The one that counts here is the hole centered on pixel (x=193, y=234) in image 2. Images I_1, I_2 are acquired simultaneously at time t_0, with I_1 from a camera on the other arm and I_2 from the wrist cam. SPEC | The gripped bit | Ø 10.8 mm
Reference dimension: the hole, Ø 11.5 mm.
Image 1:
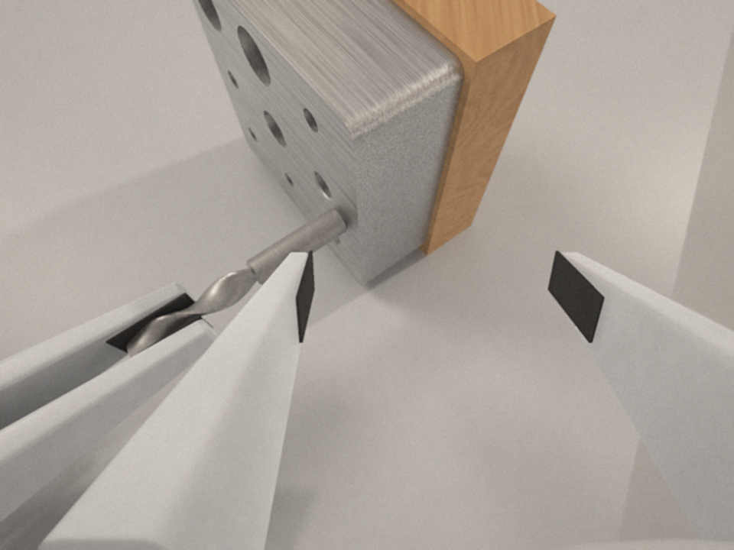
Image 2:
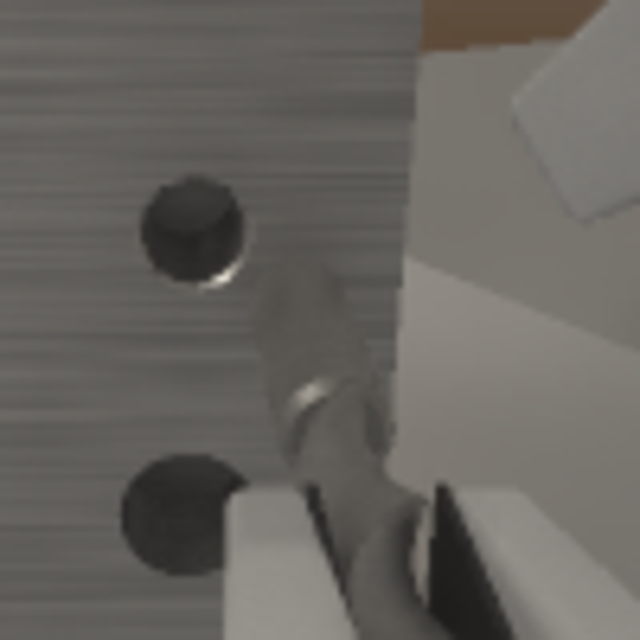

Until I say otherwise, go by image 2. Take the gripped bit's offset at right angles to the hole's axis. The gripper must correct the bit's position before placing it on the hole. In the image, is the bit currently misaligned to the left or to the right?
To the right
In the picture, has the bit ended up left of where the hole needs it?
No
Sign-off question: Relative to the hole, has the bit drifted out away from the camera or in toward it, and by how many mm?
Out away from the camera, 10 mm
